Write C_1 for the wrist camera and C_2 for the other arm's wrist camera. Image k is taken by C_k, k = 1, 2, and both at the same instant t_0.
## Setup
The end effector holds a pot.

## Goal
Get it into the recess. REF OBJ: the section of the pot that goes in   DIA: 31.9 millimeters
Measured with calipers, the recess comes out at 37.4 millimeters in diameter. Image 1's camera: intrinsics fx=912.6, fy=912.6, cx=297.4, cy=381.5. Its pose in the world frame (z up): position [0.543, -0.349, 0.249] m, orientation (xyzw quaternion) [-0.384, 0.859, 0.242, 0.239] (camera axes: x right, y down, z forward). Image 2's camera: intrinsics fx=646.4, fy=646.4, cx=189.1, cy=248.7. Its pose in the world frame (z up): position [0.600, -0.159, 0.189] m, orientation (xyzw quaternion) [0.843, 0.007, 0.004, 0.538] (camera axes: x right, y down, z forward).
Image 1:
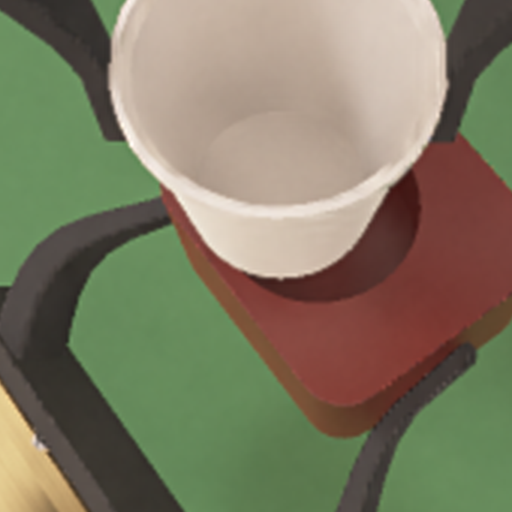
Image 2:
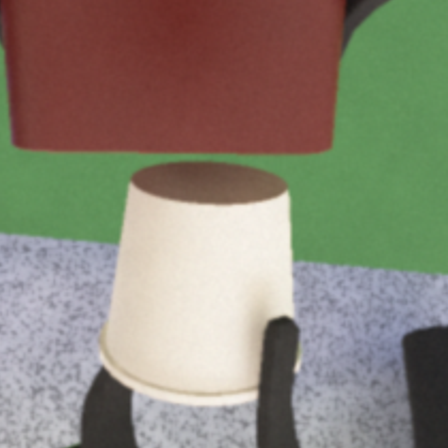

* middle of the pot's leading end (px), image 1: [281, 191]
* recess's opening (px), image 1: [318, 206]
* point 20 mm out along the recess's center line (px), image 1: [315, 152]
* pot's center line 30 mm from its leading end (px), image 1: [279, 96]
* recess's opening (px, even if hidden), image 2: [195, 132]
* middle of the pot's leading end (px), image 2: [209, 180]
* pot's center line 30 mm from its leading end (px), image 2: [201, 312]
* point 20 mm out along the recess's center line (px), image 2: [194, 225]
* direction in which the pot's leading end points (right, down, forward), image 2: [0.04, -0.93, -0.37]
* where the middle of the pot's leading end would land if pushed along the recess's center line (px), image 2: [210, 137]
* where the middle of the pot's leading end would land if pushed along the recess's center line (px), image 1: [284, 212]
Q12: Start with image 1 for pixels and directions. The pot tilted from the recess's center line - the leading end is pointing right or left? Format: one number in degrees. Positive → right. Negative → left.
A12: -3
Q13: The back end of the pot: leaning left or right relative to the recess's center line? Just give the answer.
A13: right
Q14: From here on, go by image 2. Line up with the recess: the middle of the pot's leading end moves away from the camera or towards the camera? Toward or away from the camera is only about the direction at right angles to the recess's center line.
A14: away
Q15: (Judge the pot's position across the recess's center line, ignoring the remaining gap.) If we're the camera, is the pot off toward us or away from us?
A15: toward us
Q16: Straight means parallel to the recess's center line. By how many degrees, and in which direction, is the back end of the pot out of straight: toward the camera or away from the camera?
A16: 2°, away from the camera
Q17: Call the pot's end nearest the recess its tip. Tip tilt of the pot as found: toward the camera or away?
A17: As found, the tip is tilted 2° toward the camera.
